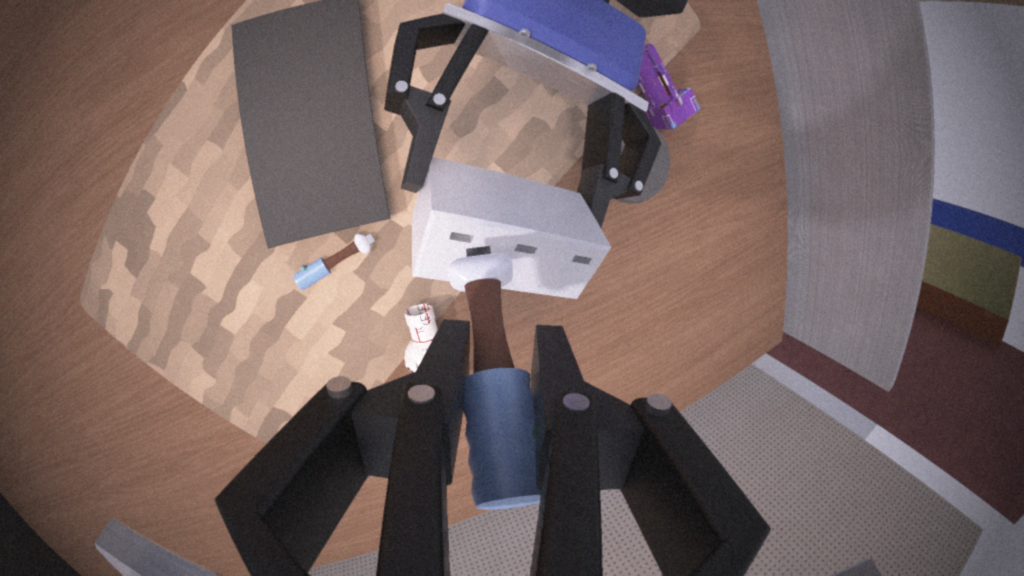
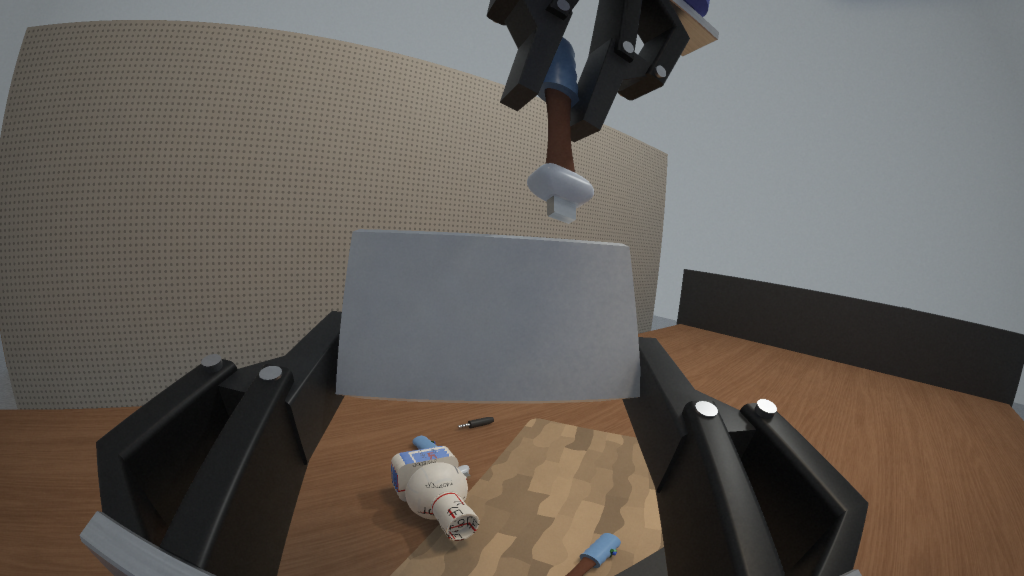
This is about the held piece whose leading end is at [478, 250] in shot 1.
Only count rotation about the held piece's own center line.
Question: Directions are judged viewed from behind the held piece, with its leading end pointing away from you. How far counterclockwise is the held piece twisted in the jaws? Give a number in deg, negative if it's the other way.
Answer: +5
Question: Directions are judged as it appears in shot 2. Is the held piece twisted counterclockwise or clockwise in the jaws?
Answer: clockwise
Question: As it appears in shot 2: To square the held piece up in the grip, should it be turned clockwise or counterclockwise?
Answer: counterclockwise
